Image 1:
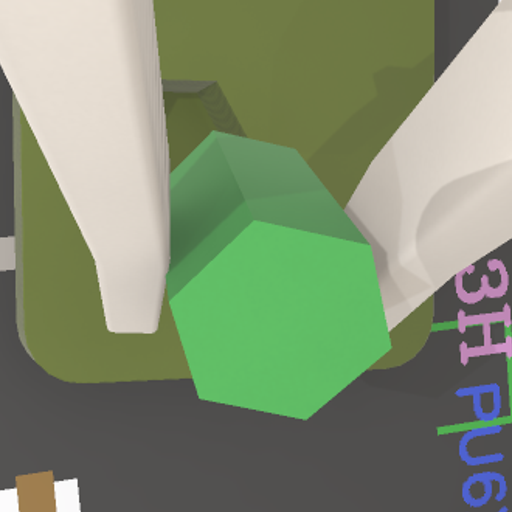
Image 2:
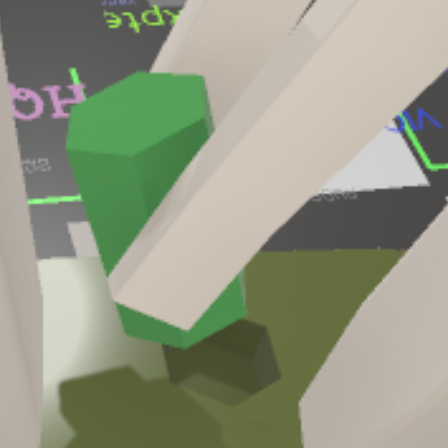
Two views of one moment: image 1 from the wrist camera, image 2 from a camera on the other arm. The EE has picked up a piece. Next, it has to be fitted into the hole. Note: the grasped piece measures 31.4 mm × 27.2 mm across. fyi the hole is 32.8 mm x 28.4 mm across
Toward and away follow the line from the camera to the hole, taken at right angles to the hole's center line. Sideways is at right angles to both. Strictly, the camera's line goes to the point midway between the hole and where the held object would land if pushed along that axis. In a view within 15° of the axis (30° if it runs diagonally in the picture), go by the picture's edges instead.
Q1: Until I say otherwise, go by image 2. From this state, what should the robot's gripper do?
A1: Swing the piece's back end 24° right and 2° to the near side, pivoting on its leading end. Twist it 11° counterclockwise, as seen from its back end. Move the piece 11.7 mm right and 9.0 mm to the far side. Then guide it straight in.
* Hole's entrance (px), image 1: x=181, y=146
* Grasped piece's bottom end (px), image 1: x=234, y=208
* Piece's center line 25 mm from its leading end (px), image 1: x=253, y=256
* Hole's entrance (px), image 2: x=219, y=354
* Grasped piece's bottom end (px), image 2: x=185, y=302
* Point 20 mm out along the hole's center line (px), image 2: x=239, y=301
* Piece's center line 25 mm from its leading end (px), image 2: x=161, y=214
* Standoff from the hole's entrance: 23.8 mm
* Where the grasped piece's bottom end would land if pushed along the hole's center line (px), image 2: x=165, y=365
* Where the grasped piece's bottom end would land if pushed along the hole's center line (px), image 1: x=194, y=213
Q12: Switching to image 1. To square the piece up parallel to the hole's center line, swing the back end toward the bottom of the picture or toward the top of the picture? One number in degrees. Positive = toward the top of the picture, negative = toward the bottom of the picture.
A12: 17
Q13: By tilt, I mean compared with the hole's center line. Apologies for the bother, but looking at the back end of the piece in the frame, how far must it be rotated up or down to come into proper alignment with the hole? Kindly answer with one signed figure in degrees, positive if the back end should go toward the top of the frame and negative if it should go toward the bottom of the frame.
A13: +17°
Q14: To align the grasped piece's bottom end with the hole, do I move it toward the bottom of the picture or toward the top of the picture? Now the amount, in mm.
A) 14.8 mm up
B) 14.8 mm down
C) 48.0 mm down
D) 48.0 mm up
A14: A
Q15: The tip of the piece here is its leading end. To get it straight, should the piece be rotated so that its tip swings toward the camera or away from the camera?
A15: Toward the camera
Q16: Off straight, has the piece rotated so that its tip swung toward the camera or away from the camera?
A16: Away from the camera
